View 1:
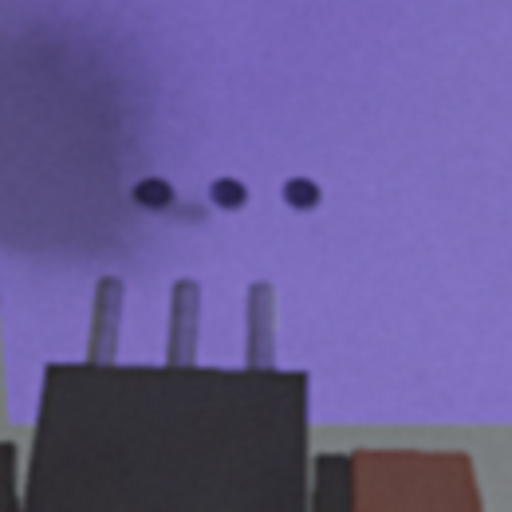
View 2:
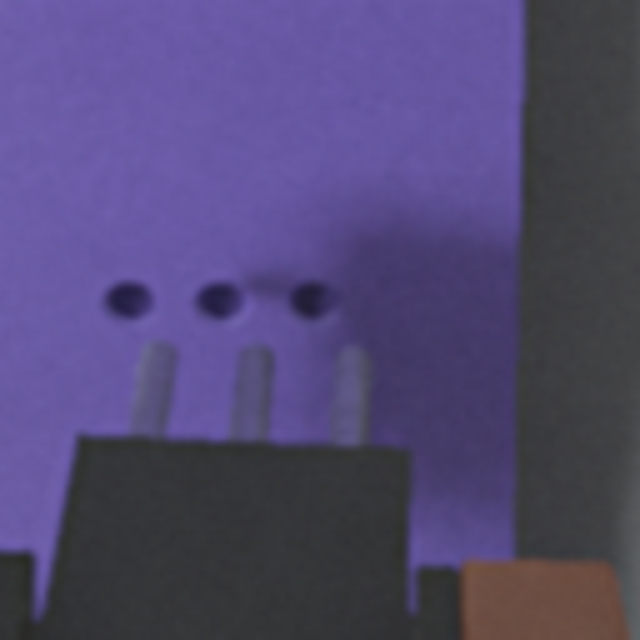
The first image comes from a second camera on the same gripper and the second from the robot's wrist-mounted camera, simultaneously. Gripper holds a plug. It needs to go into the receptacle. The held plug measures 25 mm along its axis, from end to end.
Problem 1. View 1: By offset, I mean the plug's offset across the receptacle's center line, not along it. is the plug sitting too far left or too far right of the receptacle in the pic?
too far left
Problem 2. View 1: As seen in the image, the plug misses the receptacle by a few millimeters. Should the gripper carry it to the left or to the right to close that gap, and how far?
To the right, 2.2 mm
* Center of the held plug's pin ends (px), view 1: (186, 289)
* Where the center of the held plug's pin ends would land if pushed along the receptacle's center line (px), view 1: (192, 221)
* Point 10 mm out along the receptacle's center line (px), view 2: (206, 444)
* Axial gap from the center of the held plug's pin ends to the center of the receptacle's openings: 6.4 mm
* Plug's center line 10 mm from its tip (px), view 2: (241, 504)
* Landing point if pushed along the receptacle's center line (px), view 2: (264, 272)
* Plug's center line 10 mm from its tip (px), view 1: (175, 414)
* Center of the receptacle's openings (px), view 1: (226, 195)
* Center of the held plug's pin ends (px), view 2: (256, 358)
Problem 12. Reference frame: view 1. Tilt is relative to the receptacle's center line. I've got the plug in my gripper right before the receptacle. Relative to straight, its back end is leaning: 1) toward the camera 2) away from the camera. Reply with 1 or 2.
2
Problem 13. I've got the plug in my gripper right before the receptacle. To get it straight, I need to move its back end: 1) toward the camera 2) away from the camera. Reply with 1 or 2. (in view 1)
1
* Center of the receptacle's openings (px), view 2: (222, 304)
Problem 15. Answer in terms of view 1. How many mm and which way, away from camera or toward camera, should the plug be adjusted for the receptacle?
2.4 mm toward the camera.
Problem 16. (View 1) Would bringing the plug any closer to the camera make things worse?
No
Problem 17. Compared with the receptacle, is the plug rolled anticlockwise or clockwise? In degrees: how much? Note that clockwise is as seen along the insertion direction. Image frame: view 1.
Clockwise, 3 degrees
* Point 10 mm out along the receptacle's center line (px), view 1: (218, 303)
